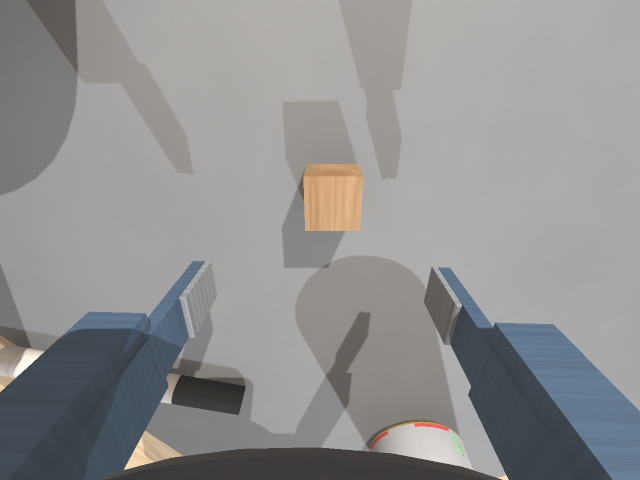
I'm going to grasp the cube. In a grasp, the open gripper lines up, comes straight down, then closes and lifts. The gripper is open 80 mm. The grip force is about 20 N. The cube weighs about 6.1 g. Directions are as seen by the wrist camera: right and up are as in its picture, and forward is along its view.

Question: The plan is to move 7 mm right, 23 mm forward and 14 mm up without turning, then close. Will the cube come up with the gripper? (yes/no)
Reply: no

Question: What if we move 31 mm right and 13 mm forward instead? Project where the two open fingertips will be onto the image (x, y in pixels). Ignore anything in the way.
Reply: [299, 274] and [489, 279]

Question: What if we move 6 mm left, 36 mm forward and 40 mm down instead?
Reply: [228, 349] and [388, 353]

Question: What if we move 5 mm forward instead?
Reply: [219, 276] and [422, 282]
